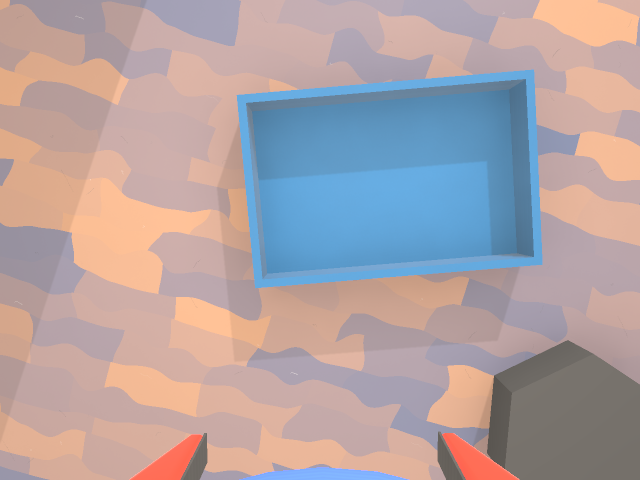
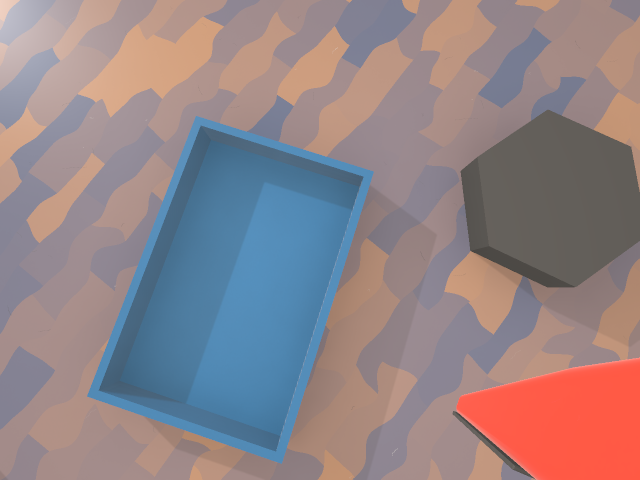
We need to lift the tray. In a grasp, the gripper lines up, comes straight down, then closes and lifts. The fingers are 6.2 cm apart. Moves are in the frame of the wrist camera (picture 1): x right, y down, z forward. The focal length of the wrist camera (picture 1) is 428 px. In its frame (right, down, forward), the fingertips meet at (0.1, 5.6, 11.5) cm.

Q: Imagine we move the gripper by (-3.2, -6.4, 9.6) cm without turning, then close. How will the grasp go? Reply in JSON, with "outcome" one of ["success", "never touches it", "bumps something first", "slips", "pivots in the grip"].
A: {"outcome": "success"}

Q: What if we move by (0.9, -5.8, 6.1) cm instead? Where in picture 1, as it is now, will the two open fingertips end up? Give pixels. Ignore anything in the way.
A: (267, 234) and (418, 233)

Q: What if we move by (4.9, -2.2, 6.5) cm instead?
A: (364, 321) and (511, 320)

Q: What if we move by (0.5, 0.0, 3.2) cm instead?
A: (246, 402) and (427, 401)

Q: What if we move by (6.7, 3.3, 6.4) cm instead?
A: (407, 451) and (554, 451)

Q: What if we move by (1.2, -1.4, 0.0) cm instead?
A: (251, 395) and (481, 393)

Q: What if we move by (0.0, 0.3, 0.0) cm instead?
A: (207, 457) and (437, 456)
